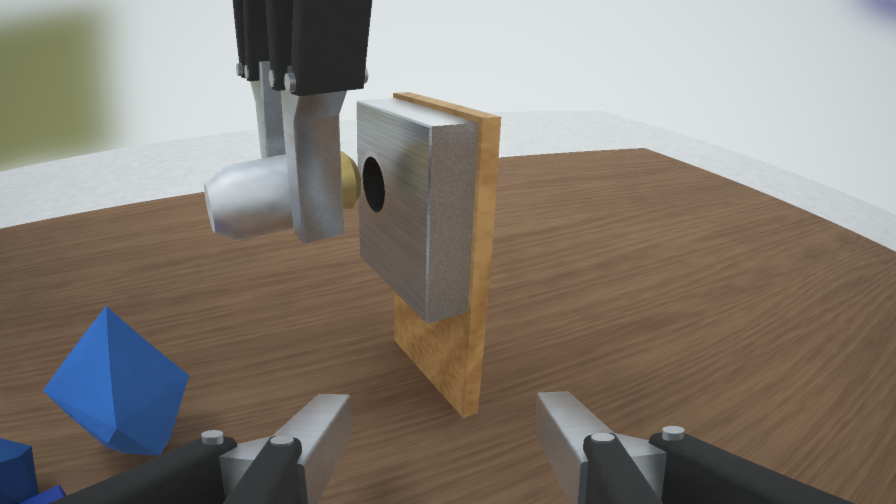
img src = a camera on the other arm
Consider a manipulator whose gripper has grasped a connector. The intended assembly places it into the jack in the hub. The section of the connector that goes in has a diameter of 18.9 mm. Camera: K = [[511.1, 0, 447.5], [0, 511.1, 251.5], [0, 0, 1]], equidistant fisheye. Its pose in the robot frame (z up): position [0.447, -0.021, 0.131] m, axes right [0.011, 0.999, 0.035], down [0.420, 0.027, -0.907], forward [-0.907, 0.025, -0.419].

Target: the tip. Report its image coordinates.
(352, 178)
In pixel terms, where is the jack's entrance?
(373, 184)
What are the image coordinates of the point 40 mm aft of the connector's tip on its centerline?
(232, 203)
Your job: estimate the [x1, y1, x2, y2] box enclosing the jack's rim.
[362, 156, 384, 212]
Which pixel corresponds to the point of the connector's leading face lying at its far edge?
(345, 179)
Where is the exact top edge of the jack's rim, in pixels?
(369, 156)
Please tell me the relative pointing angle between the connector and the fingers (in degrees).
90 deg
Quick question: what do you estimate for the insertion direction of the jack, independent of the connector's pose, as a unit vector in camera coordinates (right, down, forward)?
[0.86, -0.19, 0.48]
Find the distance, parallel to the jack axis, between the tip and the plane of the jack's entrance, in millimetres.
9 mm
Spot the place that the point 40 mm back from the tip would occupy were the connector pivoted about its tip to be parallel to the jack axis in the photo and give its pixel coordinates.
(230, 197)
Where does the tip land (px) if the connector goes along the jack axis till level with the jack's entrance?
(377, 174)
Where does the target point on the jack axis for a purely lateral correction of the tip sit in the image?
(349, 188)
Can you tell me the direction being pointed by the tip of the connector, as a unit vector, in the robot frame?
[-0.54, 0.84, 0.03]
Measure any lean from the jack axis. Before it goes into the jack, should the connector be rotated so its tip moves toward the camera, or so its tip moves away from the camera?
It should be rotated so its tip moves toward the camera.
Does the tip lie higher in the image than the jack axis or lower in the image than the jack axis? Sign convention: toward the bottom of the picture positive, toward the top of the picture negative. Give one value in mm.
-3
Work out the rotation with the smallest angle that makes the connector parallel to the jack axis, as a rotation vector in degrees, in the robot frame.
[-2, -1, -3]
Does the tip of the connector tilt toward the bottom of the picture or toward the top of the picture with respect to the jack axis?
Up
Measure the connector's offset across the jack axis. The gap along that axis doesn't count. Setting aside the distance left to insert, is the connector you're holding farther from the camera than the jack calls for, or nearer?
Nearer
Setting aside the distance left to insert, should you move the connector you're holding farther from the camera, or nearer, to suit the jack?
Farther
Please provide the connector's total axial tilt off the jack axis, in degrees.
3 deg
